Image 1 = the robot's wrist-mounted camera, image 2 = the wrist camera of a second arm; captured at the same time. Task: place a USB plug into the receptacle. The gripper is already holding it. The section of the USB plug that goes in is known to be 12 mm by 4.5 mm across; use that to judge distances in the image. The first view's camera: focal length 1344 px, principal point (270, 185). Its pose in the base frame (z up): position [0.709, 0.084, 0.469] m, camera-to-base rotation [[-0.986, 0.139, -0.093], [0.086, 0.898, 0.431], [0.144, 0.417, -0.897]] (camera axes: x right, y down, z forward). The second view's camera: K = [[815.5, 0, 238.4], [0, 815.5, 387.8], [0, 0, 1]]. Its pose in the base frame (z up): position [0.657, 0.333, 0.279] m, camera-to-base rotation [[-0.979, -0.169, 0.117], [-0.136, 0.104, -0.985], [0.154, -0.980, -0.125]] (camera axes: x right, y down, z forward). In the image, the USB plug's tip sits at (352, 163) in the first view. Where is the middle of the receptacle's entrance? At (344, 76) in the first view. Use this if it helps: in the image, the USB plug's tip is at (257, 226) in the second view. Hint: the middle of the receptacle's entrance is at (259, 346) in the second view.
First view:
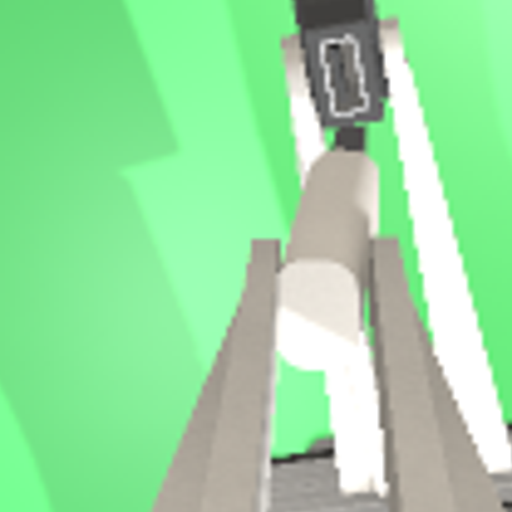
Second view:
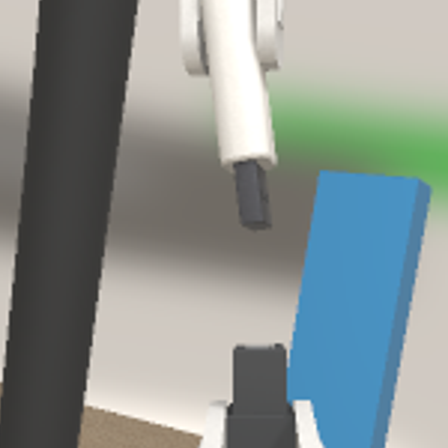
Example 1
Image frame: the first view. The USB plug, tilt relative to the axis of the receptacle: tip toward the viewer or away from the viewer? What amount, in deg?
Away, 2°
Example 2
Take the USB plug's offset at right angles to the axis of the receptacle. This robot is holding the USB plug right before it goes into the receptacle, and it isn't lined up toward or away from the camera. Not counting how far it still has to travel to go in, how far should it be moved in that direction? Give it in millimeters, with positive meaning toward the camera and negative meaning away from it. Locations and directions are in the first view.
+4.6 mm
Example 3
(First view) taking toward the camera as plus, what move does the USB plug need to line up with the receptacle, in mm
+4.6 mm
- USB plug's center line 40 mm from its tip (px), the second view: (231, 22)
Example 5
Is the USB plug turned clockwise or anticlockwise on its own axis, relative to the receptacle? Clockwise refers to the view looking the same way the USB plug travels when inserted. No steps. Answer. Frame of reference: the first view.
Clockwise
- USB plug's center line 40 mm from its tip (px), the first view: (322, 293)
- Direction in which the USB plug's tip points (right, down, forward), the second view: [0.13, 0.99, 0.06]
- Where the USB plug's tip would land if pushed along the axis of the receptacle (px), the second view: (258, 347)
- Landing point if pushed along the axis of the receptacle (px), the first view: (347, 102)
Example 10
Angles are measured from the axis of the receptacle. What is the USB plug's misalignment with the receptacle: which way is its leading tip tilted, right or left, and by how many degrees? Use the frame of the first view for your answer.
Right, 7 degrees
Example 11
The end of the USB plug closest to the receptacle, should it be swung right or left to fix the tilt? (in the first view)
It should be swung left.
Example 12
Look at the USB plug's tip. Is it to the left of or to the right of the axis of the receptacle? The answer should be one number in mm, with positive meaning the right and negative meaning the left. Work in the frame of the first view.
0.3
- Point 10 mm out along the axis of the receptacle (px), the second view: (258, 298)
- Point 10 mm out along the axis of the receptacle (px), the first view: (345, 99)
